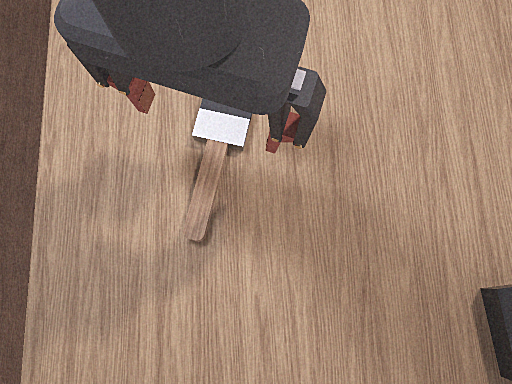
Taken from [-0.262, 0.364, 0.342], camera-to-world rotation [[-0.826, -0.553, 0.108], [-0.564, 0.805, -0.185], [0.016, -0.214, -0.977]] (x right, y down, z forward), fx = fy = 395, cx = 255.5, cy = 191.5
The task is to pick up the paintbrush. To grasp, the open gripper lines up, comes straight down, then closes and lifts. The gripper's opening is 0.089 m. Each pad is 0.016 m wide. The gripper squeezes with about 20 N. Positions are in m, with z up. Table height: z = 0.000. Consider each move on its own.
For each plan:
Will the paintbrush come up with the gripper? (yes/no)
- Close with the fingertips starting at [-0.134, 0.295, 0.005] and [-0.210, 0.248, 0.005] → yes
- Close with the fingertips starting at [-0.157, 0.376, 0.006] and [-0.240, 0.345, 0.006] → yes
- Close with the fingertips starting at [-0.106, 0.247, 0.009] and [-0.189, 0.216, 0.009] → yes
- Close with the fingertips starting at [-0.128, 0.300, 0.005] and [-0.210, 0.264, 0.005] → yes
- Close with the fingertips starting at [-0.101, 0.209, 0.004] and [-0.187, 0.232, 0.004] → no
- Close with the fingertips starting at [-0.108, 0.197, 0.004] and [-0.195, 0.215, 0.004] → no
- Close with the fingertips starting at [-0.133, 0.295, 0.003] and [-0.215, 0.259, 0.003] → yes
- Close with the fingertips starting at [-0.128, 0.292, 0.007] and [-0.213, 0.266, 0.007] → yes
